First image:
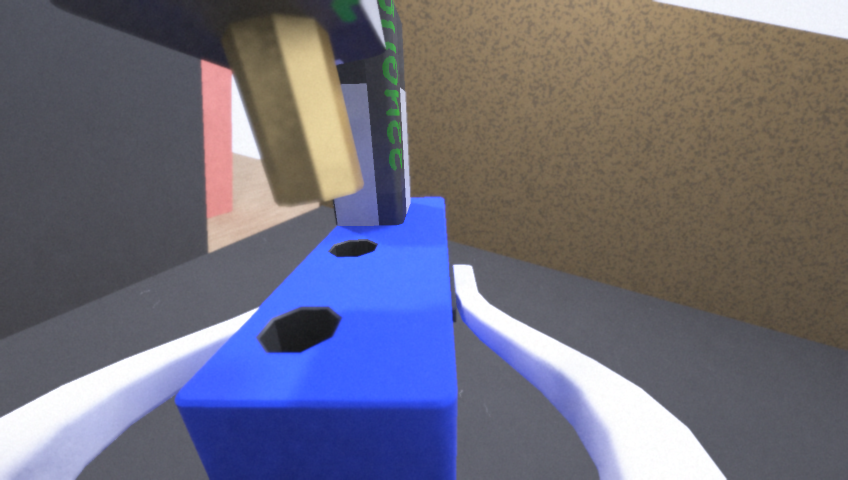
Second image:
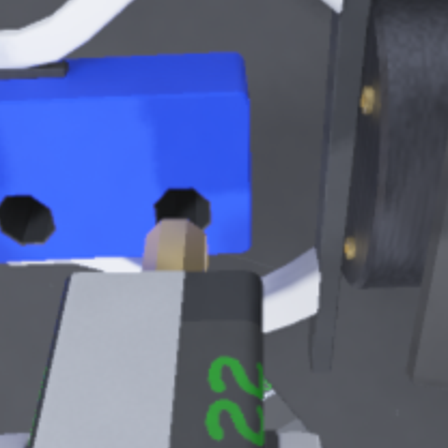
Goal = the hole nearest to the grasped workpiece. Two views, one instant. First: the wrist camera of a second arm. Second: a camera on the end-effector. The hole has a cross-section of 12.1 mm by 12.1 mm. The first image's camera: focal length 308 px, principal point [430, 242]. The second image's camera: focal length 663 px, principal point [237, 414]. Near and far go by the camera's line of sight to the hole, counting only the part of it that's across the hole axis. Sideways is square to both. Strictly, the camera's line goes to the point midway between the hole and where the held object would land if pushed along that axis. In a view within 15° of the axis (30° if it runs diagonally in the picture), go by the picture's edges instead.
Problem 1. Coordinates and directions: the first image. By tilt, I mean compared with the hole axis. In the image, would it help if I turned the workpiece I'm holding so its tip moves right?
No
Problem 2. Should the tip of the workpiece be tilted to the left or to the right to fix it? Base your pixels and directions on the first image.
The tip should be tilted to the left.
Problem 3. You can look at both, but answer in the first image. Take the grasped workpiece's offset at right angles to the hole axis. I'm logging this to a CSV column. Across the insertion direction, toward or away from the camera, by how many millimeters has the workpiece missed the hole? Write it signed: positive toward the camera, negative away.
3.0
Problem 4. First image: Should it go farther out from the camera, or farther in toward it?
Farther out from the camera, 3.0 mm.
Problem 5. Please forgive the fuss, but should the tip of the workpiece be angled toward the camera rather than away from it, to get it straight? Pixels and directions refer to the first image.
No
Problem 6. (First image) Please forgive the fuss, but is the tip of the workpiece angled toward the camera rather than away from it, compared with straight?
Yes
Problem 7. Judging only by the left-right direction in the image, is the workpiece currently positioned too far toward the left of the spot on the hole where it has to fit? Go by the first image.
No
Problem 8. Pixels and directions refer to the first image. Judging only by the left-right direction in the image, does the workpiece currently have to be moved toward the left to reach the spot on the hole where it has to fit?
Yes
